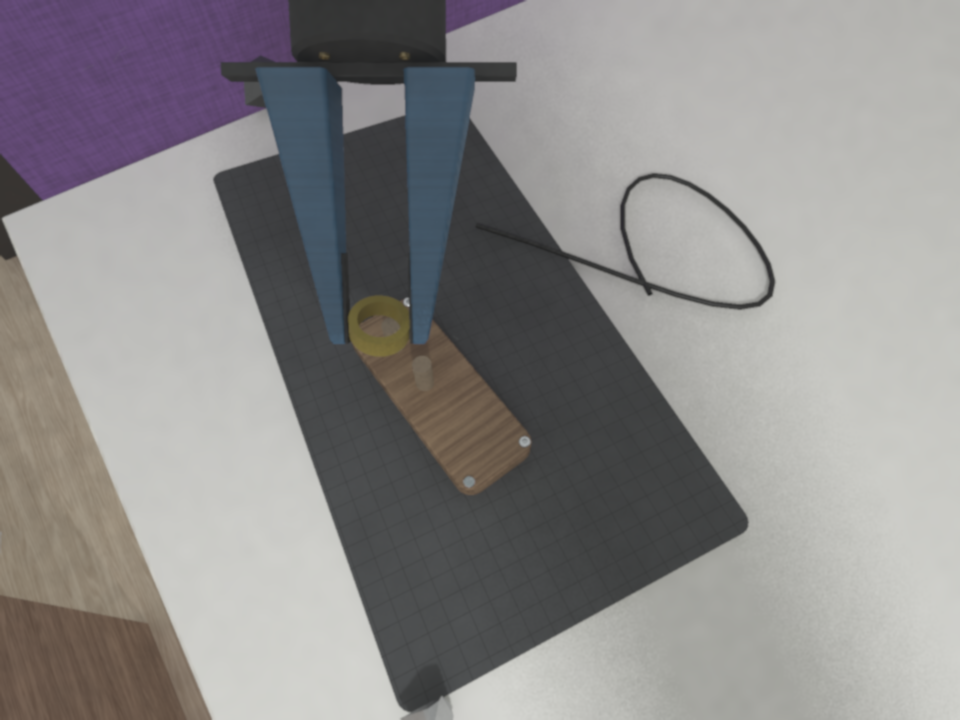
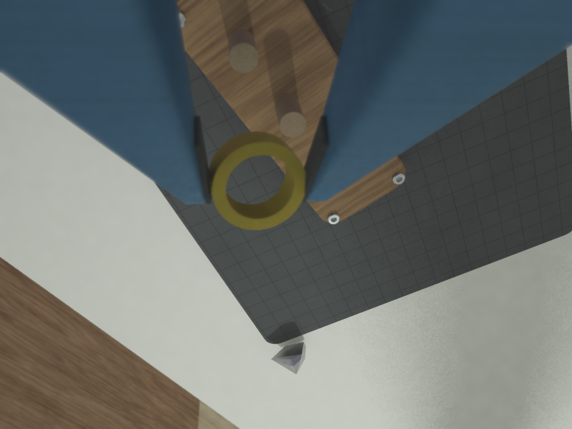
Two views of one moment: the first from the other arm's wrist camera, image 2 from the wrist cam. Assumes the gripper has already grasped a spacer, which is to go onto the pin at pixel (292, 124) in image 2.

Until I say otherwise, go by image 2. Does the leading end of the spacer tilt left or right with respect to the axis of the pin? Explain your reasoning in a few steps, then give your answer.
Leading end at [253, 174]
10 mm back along its center line: [260, 187]
If it were straight, that would be at [255, 190]
The difference has a component of 5.4 px right
At about 3.25 px/mm, that's 5.4 / 3.25 = 1.7 mm
Its back end leans asin(1.7 / 10) = 10° that way, so its leading end points left
=> Left

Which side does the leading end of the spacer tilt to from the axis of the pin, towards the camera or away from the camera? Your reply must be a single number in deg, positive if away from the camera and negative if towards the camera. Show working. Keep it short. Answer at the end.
If it were straight, the spacer would be seen about 28° from end-on
It's seen about 26° from end-on
Its back end leans 28 - 26 = 2° towards the camera, so its leading end points away from the camera
=> +2

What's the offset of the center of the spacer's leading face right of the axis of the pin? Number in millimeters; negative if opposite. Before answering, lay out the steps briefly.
Leading end at [253, 174], pin at [292, 124]
Gap along the axis ≈ 36.8 mm
Pushed straight on, it lands at [249, 130]
Its miss has a component of 43.9 px left
Scale that way ≈ 2.54 px/mm
Offset = 43.9 / 2.54 = 17.3 mm
=> -17.3
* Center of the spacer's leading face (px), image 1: [379, 332]
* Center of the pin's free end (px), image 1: [421, 364]
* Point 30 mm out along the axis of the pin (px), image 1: [416, 335]
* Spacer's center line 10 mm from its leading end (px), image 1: [380, 319]
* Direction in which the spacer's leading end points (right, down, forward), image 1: [-0.16, 0.56, 0.82]
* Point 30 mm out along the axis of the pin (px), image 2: [303, 158]
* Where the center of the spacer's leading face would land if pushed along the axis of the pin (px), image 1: [390, 367]
